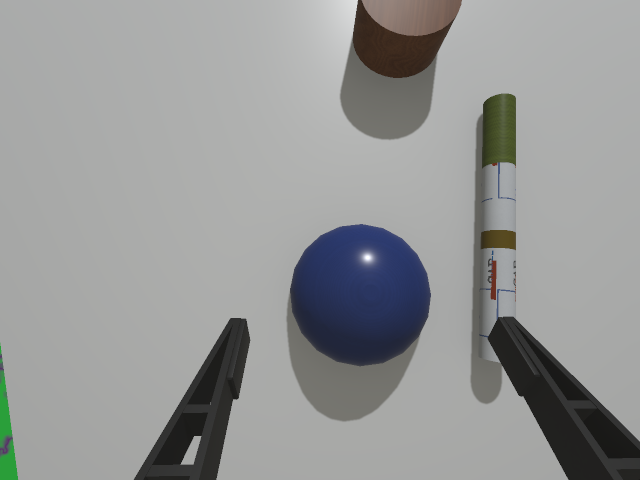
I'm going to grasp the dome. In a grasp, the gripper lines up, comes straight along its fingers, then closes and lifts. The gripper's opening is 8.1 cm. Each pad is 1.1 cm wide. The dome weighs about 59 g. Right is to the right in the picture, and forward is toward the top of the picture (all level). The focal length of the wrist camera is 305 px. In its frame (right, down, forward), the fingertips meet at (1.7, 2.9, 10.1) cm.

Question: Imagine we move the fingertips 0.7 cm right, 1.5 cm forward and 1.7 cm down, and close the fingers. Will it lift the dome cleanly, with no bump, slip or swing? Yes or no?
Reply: No
